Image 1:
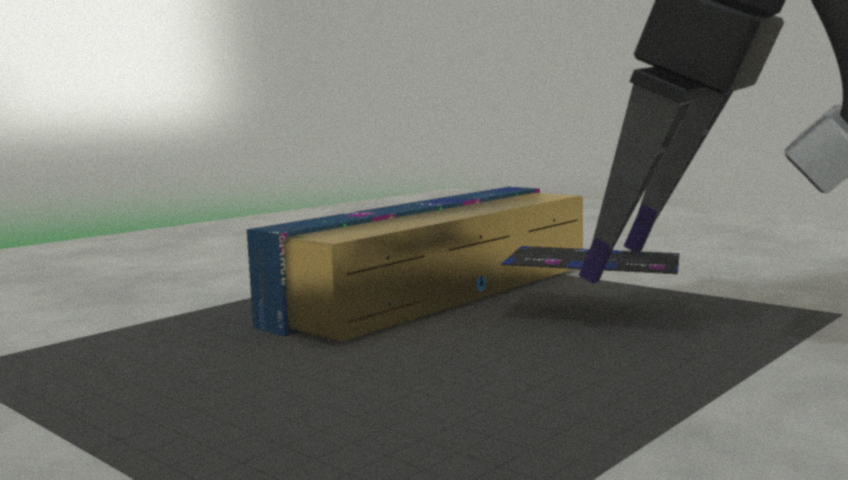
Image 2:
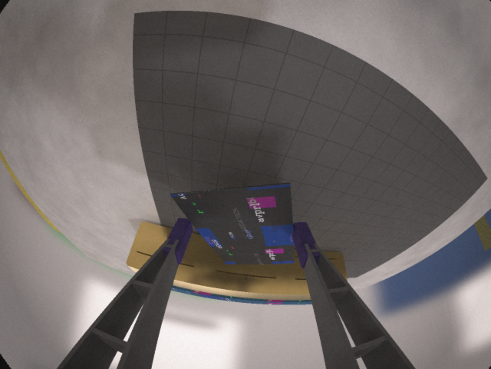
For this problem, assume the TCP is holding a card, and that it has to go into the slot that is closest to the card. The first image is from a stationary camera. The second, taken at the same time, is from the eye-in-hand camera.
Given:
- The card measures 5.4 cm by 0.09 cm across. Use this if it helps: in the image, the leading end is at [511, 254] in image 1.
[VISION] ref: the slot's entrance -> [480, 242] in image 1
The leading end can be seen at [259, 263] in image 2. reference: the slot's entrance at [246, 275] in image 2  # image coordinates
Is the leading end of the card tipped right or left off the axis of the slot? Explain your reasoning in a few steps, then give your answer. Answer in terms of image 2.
Leading end at [259, 263]
50 mm back along its center line: [243, 232]
If it were straight, that would be at [282, 236]
The difference has a component of 36.7 px left
At about 1.75 px/mm, that's 36.7 / 1.75 = 21.0 mm
Its tail end leans asin(21.0 / 50) = 25° that way, so its leading end points right
Final answer: right
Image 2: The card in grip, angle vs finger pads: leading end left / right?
right
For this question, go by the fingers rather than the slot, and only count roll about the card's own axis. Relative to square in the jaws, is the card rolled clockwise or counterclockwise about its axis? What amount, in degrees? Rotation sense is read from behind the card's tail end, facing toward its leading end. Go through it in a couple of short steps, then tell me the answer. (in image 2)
Across its leading end, its midline runs from [227, 263] to [292, 262]
Square in the fingers, that would run from [227, 265] to [292, 260]
So it's rolled about 4° clockwise
Final answer: clockwise, 4°
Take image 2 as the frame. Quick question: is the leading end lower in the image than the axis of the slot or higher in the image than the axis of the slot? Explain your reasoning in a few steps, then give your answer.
Leading end at [259, 263], slot at [246, 275]
Gap along the axis ≈ 24.7 mm
Pushed straight in, it lands at [252, 272]
Its miss has a component of 3.4 px up in the image
Scale that way ≈ 1.06 px/mm
Offset = 3.4 / 1.06 = 3.2 mm
Final answer: higher
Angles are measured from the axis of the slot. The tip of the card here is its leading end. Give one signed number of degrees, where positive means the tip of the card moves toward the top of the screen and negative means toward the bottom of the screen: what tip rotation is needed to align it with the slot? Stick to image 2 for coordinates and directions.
3
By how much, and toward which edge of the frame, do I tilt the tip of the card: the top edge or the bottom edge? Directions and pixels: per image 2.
3° toward the top edge
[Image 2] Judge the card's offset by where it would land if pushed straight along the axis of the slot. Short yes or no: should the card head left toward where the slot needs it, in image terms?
Yes
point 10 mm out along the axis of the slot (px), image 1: [494, 244]
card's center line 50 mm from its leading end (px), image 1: [606, 259]
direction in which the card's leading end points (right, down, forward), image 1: [-0.95, -0.04, 0.30]
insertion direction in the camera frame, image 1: [-0.74, -0.09, 0.67]
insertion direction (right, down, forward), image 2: [-0.22, 0.66, 0.72]
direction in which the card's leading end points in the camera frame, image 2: [0.21, 0.69, 0.69]
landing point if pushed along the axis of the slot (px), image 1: [475, 250]
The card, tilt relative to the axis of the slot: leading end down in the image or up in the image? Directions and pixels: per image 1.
down
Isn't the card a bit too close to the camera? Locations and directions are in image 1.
Yes
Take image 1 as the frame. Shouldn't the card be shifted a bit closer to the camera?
No
